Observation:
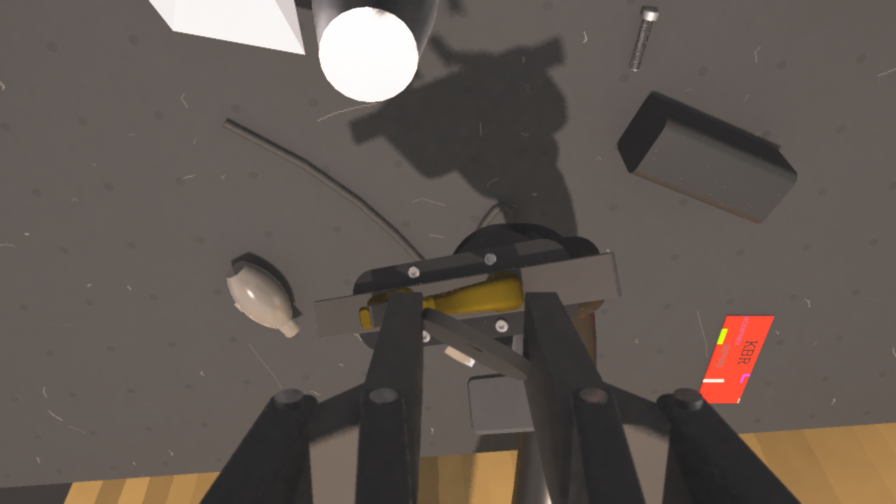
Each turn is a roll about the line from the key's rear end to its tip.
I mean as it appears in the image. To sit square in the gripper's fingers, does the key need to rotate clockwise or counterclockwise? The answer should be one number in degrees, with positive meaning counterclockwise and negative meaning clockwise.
29
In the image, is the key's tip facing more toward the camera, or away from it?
Away
